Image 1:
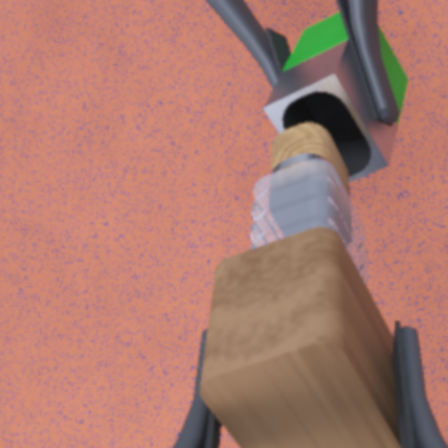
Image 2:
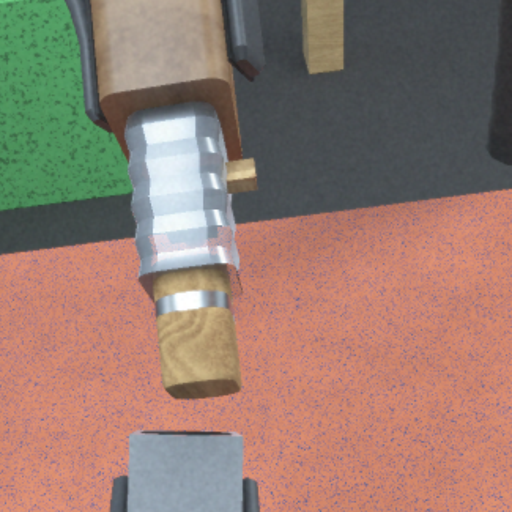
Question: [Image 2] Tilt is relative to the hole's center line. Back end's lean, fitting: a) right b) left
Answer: b
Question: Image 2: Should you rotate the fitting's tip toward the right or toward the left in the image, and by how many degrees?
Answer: Toward the left, 7°
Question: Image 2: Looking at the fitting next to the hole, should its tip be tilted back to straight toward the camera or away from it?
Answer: Its tip should be tilted back away from the camera.
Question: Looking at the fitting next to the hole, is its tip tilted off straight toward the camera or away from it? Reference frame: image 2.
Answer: Its tip is tilted off toward the camera.
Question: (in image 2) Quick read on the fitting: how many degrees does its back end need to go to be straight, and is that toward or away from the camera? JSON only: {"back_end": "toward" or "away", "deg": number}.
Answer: {"back_end": "toward", "deg": 9}
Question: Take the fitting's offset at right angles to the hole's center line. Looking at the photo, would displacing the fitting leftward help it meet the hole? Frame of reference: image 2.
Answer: Yes
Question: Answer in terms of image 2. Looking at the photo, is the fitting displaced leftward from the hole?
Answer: No
